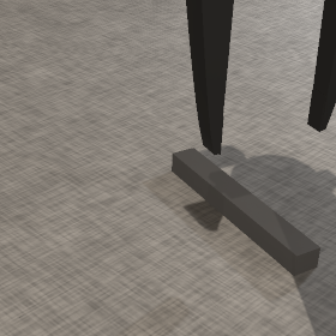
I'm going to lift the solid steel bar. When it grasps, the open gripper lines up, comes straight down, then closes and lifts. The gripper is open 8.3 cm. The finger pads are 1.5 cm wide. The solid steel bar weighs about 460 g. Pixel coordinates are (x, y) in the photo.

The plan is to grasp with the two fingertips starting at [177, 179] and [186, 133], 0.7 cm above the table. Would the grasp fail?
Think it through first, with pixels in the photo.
Way in: clear.
The fingers overlap it by 1.0 cm from their tips.
They only catch its edge, so the first finger pushes it aside.
Answer: Yes
